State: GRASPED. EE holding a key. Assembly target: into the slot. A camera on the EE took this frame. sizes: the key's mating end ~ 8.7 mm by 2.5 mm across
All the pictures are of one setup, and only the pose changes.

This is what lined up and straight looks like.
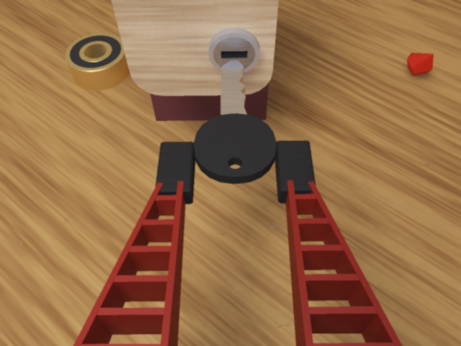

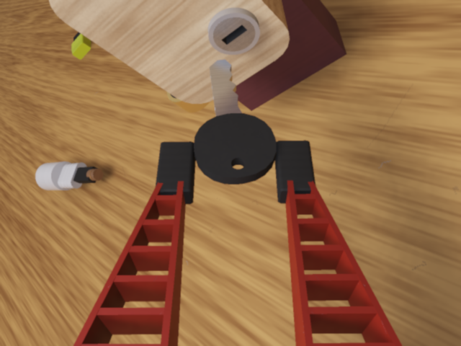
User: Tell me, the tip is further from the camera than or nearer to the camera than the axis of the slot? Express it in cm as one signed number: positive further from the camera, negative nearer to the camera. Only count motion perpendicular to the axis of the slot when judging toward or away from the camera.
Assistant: 0.4
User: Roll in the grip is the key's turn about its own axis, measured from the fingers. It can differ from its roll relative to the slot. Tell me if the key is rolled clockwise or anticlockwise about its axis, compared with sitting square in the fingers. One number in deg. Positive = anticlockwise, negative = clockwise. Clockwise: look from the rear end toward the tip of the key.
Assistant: 0
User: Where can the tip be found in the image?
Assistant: [221, 62]
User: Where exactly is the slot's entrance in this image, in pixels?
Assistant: [234, 34]
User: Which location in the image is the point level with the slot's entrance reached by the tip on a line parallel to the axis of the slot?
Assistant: [219, 44]
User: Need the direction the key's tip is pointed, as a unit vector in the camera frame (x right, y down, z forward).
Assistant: [-0.12, -0.81, 0.57]
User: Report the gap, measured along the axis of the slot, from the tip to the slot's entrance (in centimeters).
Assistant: 0.9 cm

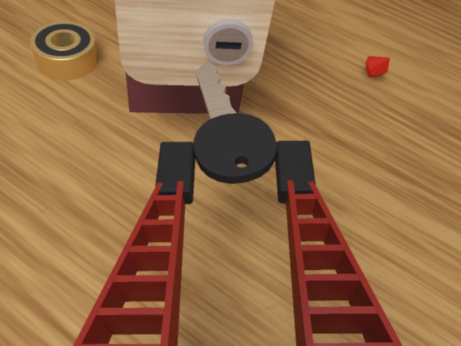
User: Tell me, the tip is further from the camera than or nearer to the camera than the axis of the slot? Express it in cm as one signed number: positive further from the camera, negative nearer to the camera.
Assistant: -0.2
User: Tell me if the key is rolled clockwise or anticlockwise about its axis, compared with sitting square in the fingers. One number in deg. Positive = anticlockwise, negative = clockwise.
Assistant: 0
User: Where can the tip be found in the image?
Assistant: [206, 66]
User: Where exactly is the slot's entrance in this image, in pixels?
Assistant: [228, 45]
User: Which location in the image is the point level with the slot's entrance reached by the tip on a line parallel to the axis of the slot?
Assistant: [204, 44]
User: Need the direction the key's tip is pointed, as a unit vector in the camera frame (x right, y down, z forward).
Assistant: [-0.26, -0.77, 0.58]
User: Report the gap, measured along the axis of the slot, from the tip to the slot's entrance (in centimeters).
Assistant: 1.2 cm

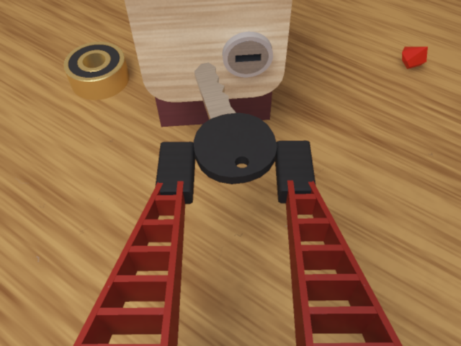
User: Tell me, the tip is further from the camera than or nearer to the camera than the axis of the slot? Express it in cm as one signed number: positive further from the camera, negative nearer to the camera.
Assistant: -0.3
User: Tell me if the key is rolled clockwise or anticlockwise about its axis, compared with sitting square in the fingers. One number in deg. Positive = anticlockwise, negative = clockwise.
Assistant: 0
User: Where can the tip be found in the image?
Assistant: [205, 65]
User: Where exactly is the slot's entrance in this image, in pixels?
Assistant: [248, 58]
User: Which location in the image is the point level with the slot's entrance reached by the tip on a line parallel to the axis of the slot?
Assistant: [204, 55]
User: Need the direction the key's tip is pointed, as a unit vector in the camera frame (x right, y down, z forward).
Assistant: [-0.27, -0.78, 0.57]
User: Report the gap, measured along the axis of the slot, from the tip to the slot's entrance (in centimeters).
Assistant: 0.6 cm

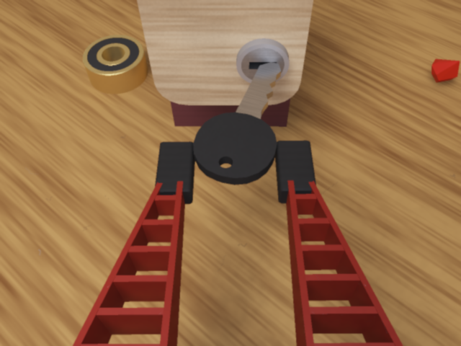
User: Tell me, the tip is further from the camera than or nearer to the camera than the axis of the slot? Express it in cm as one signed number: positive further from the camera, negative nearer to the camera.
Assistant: 0.0
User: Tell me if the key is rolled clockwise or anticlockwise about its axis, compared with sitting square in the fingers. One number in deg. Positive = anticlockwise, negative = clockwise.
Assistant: 0
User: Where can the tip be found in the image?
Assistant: [274, 65]
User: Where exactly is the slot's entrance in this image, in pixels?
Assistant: [262, 65]
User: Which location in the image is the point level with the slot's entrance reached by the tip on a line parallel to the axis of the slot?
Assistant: [274, 64]
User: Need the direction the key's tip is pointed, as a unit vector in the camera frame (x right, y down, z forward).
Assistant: [0.37, -0.77, 0.52]
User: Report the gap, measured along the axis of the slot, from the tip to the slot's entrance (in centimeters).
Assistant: 0.1 cm

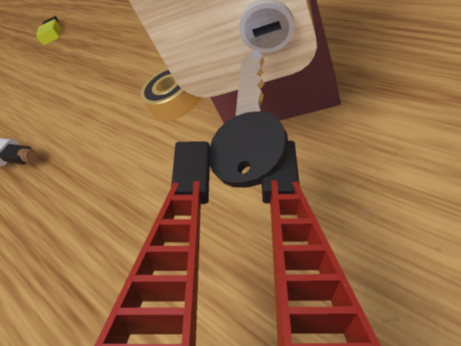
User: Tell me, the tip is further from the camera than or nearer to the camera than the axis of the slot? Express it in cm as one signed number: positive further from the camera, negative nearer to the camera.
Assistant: 0.6
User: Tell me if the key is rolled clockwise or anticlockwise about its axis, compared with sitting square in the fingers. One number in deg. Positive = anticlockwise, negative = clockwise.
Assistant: 23
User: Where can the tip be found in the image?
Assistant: [255, 53]
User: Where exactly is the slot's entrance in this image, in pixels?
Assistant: [266, 29]
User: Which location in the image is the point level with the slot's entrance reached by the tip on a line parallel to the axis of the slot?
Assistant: [255, 46]
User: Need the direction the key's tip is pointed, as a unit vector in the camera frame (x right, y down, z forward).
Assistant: [0.09, -0.88, 0.48]
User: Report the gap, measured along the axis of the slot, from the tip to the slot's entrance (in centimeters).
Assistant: 0.4 cm
